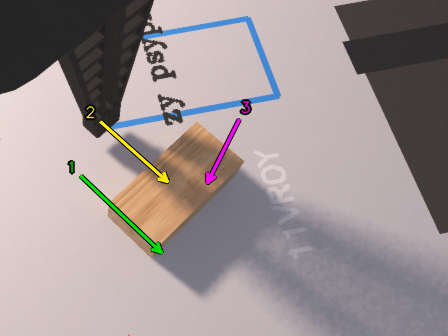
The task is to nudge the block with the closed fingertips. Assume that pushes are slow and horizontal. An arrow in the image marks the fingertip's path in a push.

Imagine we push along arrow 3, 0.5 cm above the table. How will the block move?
It slides, and turns clockwise by about 10° (seen from above).

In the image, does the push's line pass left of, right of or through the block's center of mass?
Right of it

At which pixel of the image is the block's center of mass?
(174, 189)

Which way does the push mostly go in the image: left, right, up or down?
down

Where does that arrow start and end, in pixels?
From (238, 120) to (207, 182)
